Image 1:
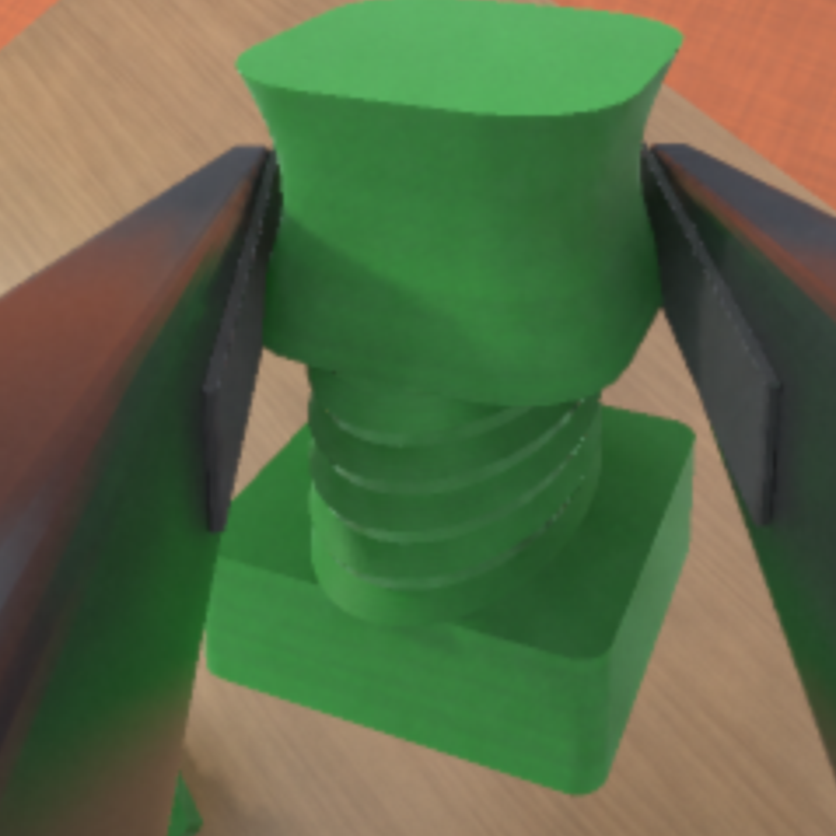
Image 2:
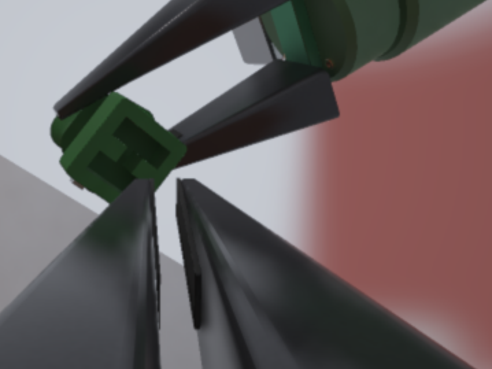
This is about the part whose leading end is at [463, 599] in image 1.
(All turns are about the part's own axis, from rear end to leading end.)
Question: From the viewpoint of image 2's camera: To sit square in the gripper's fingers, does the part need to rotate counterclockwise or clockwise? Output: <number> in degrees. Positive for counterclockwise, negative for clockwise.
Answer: -24
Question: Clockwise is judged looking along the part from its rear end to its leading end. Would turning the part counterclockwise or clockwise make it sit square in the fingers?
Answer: Counterclockwise
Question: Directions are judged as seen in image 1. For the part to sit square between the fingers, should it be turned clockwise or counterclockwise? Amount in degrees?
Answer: 24° counterclockwise
